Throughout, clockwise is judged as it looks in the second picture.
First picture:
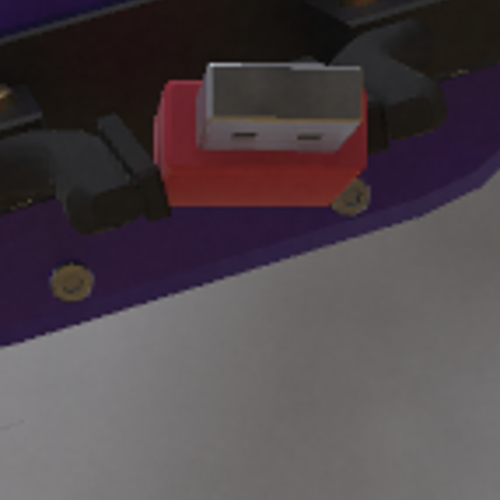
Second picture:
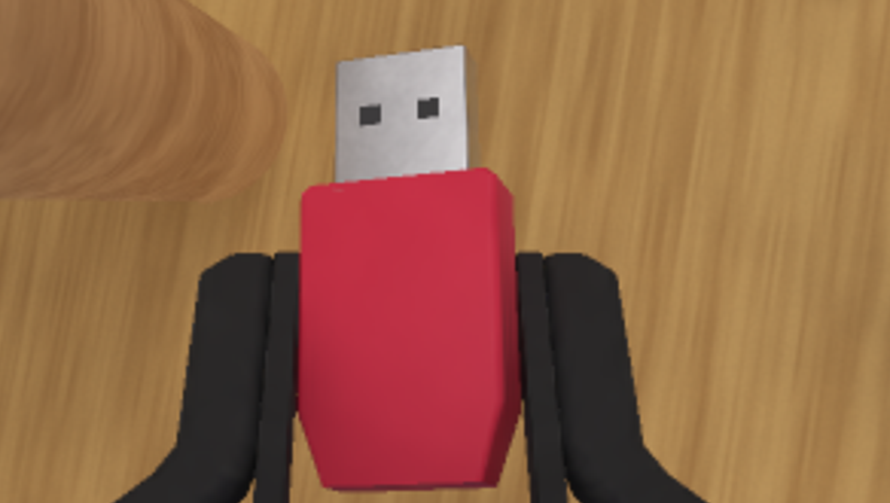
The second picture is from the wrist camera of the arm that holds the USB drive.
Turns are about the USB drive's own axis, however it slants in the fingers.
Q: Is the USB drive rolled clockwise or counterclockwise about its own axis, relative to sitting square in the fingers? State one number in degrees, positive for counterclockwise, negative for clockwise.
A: 18

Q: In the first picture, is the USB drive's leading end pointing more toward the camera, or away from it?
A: Toward
